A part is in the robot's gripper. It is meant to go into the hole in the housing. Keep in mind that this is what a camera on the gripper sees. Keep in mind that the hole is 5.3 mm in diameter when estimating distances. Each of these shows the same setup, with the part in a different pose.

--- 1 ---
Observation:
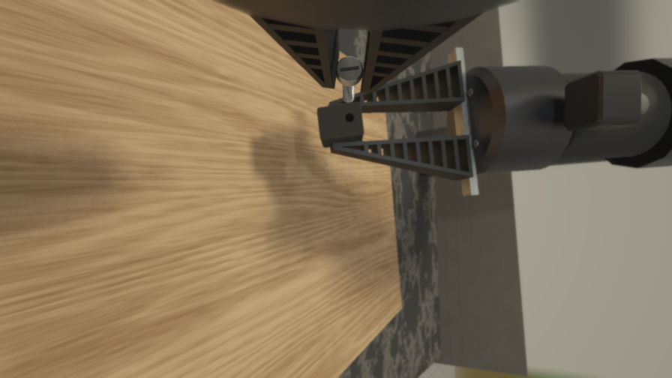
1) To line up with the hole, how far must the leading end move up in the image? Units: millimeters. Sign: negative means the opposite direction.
+7.4
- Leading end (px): (348, 97)
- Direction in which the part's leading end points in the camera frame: [0.02, 0.07, 1.00]

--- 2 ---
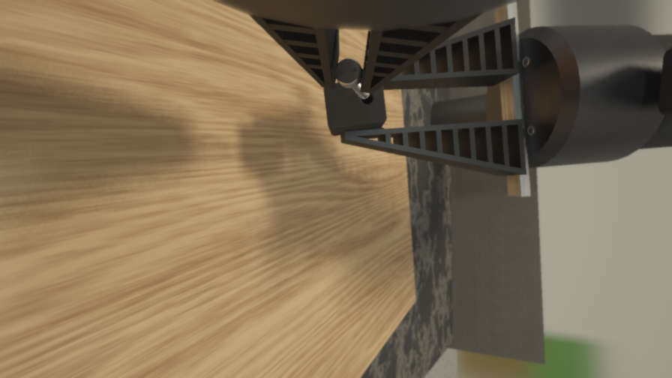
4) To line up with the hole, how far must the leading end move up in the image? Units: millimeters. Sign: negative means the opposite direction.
-0.4
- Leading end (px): (364, 93)
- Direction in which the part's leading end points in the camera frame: [0.26, 0.00, 0.96]

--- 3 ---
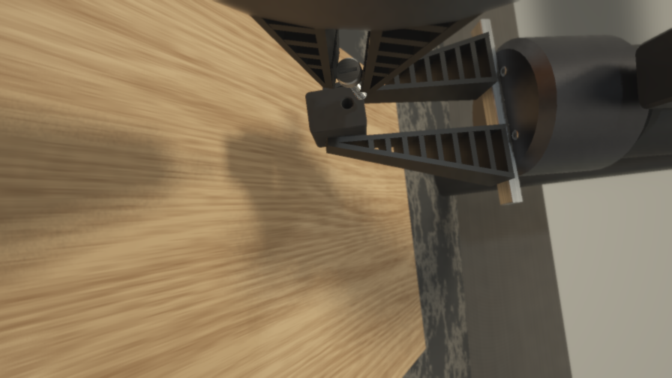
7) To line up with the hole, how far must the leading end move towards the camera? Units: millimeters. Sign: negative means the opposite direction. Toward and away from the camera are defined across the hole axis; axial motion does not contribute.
-0.9
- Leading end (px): (361, 94)
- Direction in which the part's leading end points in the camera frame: [0.22, 0.01, 0.98]

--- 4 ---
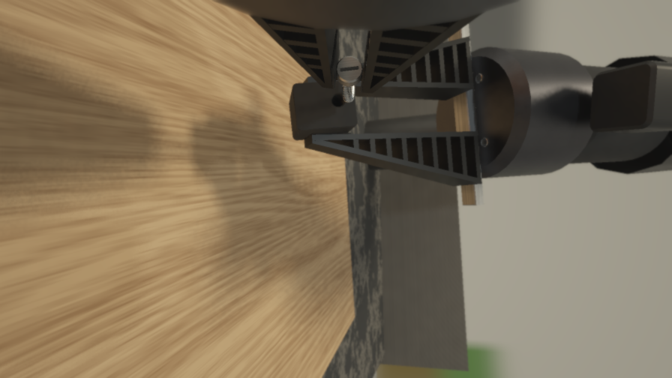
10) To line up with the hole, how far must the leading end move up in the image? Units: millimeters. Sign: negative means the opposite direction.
-1.5
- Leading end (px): (348, 97)
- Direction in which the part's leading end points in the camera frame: [0.02, 0.07, 1.00]
